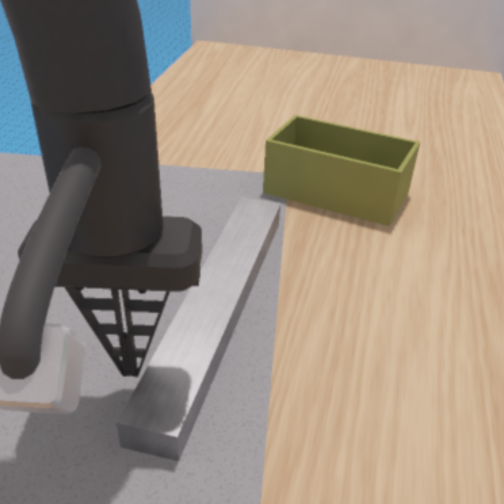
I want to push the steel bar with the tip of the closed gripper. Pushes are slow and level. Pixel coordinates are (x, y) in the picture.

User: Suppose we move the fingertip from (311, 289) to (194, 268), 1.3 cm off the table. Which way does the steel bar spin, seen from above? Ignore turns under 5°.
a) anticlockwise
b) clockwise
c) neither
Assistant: a
